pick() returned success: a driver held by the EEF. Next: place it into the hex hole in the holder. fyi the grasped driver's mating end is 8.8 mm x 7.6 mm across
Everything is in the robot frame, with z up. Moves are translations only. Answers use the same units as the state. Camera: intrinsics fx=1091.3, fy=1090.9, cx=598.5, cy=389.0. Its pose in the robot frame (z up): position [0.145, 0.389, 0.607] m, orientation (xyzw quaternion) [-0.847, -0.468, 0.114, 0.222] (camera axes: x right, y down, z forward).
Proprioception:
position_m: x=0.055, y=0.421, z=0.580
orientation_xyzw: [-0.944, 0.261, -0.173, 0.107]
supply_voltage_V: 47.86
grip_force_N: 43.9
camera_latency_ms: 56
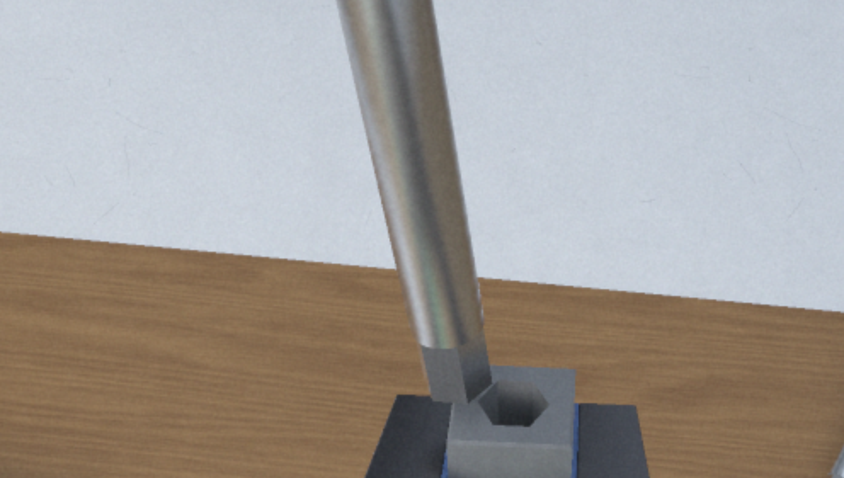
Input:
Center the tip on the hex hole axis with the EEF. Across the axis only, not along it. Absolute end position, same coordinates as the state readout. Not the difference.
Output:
x=0.060, y=0.426, z=0.580
